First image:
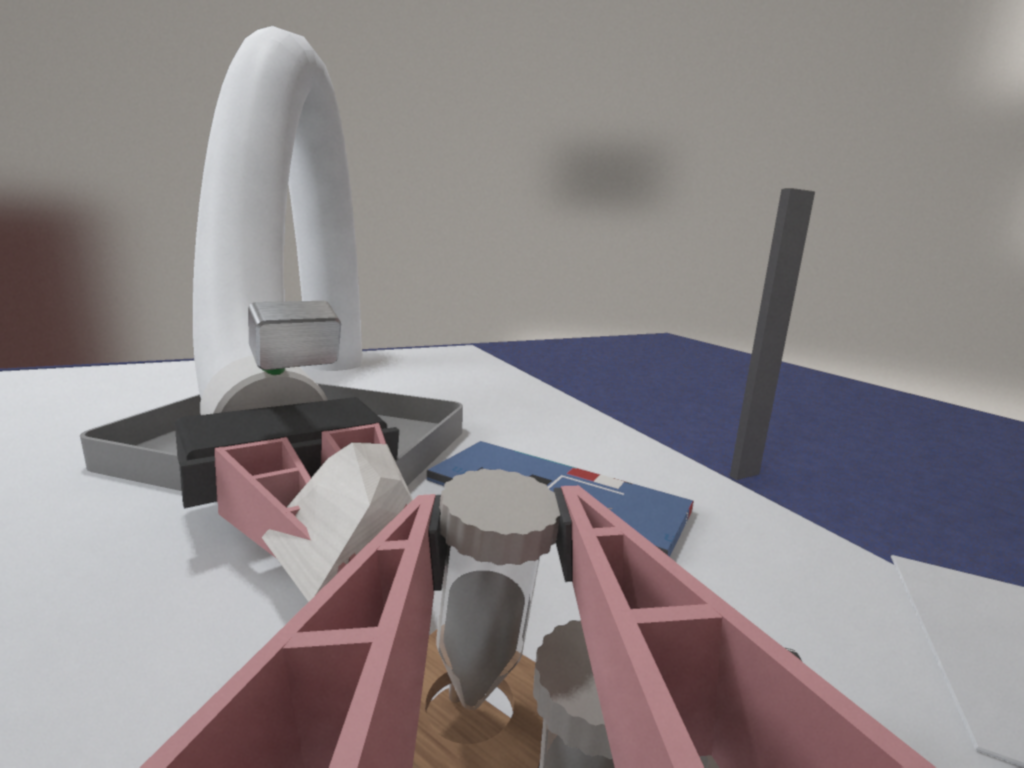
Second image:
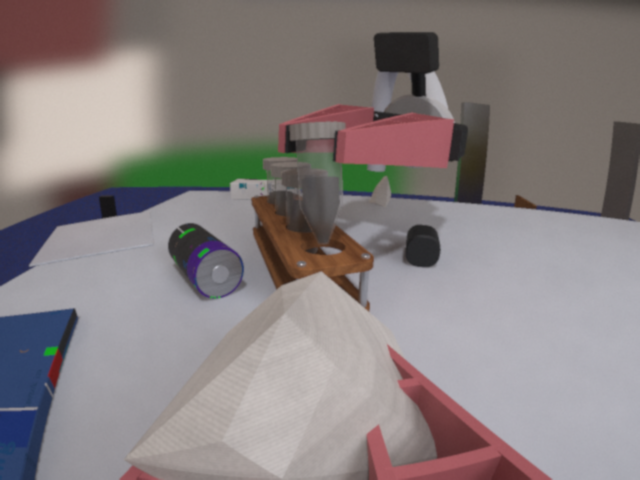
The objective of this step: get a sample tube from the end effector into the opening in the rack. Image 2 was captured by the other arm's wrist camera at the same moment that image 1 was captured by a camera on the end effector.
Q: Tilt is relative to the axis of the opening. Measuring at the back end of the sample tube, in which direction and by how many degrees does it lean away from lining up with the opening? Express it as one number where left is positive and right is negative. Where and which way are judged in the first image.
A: -5°
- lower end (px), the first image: (471, 700)
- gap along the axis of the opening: 0.15 cm

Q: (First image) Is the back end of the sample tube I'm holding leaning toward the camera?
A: Yes.

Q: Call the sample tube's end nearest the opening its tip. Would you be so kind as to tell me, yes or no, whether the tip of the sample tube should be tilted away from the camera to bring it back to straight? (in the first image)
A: No
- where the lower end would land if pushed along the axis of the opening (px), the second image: (323, 245)
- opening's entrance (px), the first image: (469, 701)
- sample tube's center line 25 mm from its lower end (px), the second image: (321, 198)
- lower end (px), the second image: (323, 243)
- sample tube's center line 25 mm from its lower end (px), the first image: (481, 630)
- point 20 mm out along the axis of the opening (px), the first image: (471, 644)

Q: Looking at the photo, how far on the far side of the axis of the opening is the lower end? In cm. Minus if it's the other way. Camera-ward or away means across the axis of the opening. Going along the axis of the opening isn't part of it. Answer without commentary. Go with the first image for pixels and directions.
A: -0.09

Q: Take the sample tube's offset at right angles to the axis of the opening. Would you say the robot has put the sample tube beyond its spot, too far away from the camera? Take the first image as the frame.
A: No
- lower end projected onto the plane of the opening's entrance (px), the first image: (471, 704)
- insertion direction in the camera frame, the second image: [-0.01, 0.94, 0.34]
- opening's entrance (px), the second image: (323, 246)
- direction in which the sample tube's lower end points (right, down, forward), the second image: [0.05, 0.96, 0.26]
